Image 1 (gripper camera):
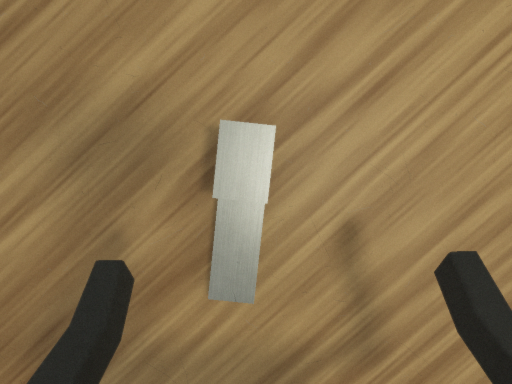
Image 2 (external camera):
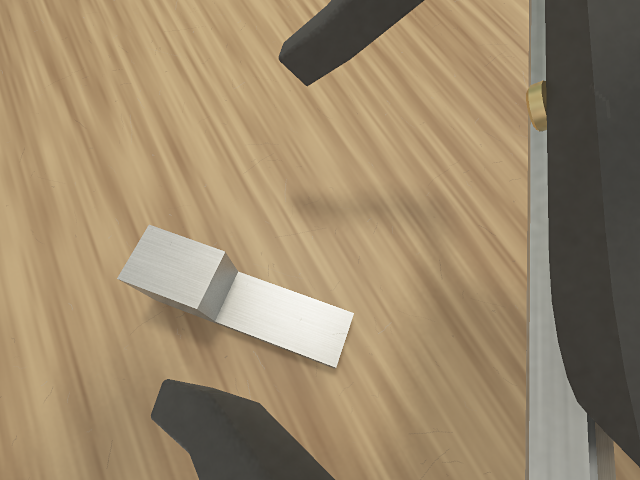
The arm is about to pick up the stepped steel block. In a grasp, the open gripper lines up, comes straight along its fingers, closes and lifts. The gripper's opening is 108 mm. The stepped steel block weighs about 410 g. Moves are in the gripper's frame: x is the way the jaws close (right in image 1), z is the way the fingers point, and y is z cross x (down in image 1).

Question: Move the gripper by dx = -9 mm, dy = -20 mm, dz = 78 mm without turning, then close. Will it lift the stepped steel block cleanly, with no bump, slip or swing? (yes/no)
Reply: no
